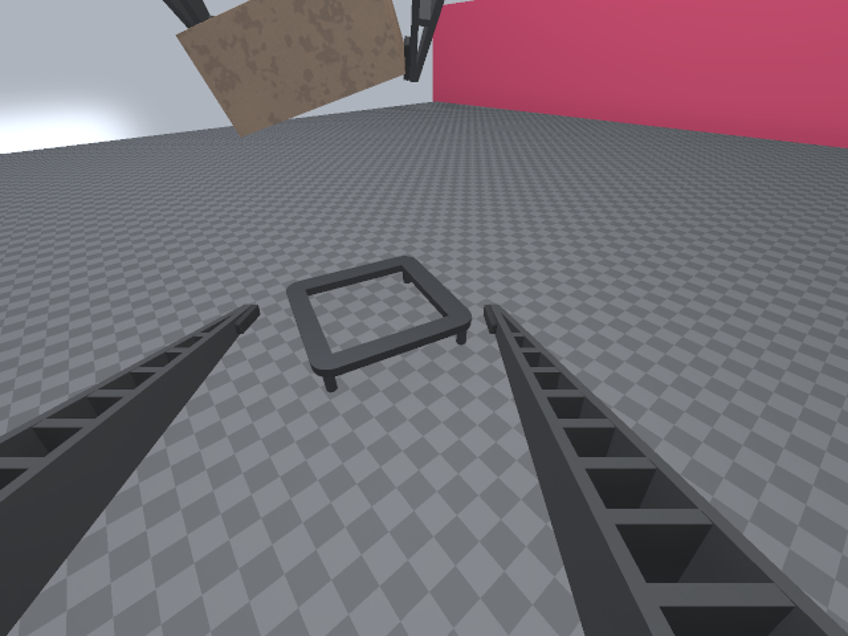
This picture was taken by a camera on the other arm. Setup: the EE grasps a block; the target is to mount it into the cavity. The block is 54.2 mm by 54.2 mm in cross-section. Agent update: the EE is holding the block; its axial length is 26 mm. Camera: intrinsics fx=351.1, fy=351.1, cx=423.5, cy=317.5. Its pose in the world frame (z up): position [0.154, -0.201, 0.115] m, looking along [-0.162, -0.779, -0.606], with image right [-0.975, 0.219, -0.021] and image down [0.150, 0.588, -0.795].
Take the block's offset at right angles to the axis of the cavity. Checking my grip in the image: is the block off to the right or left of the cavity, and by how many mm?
Left, 3.9 mm
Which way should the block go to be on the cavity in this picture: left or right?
right
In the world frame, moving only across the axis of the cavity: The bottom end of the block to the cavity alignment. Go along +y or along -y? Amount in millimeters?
+y, 4.4 mm
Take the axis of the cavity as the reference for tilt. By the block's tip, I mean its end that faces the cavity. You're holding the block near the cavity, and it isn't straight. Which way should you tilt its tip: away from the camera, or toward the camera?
toward
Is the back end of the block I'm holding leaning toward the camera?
Yes.
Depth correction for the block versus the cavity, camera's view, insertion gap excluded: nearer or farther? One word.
nearer
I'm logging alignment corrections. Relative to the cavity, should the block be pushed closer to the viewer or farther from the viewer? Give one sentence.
It should be pushed closer to the viewer.
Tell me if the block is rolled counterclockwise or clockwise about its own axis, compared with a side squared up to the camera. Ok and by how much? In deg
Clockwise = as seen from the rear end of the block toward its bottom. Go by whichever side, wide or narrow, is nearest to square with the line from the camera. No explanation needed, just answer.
clockwise, 13°
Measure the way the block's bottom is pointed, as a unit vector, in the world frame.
[-0.30, -0.07, -0.95]
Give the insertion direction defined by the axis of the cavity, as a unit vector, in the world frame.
[0.00, 0.00, -1.00]
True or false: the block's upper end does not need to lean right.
false
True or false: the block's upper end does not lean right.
true
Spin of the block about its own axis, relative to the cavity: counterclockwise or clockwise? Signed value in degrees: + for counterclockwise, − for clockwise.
-25
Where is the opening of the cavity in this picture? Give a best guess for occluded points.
(372, 301)
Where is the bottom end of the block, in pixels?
(332, 86)
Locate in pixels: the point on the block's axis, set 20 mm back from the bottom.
(302, 15)
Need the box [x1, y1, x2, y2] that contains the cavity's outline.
[305, 265, 448, 353]
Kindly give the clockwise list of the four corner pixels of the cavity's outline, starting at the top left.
(305, 289), (401, 265), (448, 315), (332, 353)
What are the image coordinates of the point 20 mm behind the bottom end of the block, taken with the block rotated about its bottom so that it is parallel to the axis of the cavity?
(321, 11)
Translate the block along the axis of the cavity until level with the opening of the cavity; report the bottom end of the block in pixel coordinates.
(364, 298)
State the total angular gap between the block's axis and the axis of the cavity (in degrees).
18°
